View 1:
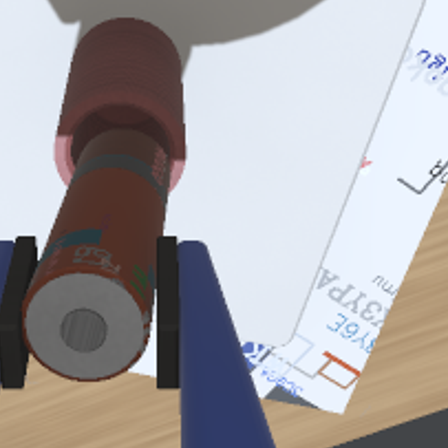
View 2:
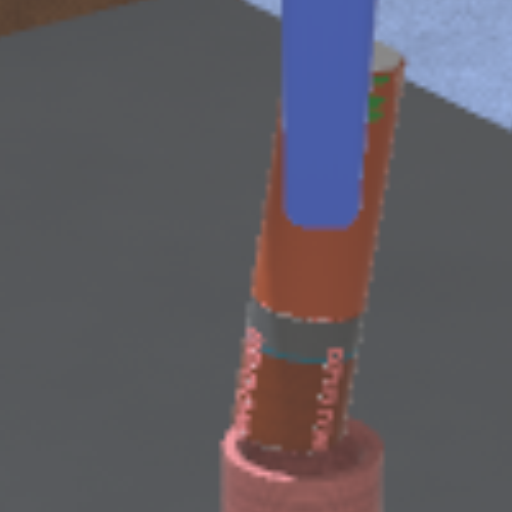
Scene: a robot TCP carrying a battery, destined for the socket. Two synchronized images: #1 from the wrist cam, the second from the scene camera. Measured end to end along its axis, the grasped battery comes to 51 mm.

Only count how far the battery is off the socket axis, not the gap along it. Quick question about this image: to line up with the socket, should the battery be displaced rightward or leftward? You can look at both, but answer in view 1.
It should be displaced leftward.
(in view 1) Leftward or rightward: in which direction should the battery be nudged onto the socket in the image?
Leftward
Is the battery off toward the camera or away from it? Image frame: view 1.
away
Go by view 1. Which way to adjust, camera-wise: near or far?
Near.
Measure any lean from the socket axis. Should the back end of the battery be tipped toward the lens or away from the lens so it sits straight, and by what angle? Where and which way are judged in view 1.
Away from the lens, 6°
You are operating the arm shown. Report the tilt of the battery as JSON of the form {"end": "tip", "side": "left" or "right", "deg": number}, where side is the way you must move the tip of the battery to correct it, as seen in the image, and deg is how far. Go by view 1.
{"end": "tip", "side": "left", "deg": 4}
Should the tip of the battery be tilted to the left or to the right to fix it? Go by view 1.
The tip should be tilted to the left.
